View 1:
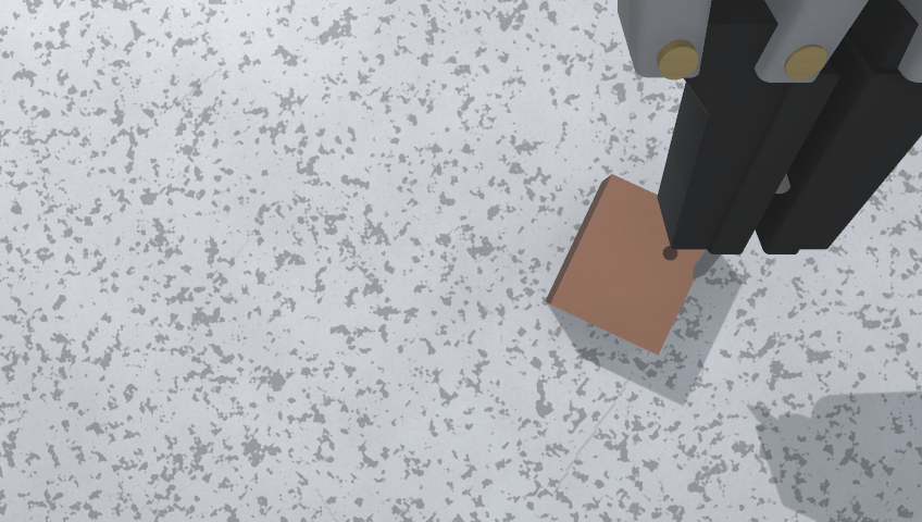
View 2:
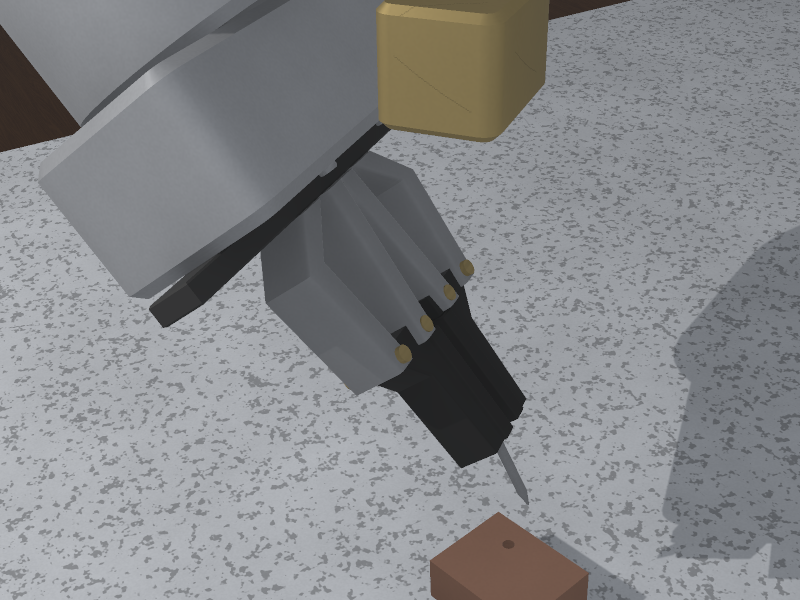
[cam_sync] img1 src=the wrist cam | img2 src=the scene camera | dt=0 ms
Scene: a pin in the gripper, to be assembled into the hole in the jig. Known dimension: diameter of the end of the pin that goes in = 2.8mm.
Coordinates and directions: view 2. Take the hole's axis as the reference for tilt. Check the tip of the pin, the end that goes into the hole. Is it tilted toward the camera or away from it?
Toward the camera
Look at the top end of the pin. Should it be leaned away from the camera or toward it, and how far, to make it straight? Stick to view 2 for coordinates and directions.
Toward the camera, 11 degrees
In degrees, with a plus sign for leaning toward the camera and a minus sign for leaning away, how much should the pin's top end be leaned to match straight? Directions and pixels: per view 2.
+11°
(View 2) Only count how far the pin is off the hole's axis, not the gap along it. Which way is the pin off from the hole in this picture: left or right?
right
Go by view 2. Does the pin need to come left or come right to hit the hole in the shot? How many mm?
Left, 5.3 mm
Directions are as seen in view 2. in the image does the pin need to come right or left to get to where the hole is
left
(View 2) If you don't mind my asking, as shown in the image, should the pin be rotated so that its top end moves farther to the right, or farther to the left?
Its top end should move 24° farther to the right.
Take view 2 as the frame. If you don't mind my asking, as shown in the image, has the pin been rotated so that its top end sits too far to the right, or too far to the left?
Its top end sits 24° too far to the left.
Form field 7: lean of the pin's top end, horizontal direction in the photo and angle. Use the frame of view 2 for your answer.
Left, 24°
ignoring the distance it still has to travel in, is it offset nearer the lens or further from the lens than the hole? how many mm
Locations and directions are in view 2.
nearer the lens, 1.7 mm
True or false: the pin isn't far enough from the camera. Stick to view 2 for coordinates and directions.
True
